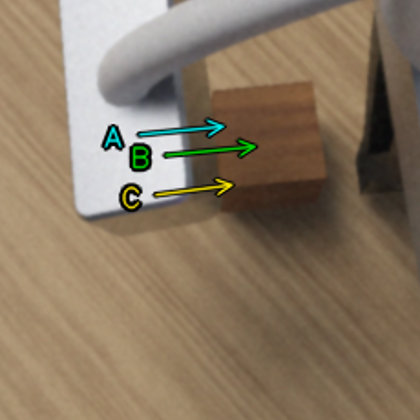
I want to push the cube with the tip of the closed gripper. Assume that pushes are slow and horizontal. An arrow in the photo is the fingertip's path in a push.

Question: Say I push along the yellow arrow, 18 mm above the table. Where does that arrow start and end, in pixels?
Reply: From [155, 194] to [231, 185]

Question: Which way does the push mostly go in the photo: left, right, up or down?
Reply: right

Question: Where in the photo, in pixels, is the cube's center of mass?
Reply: [265, 148]

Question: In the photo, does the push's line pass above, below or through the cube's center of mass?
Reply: Below it

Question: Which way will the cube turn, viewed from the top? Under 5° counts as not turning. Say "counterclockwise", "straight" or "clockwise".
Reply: counterclockwise
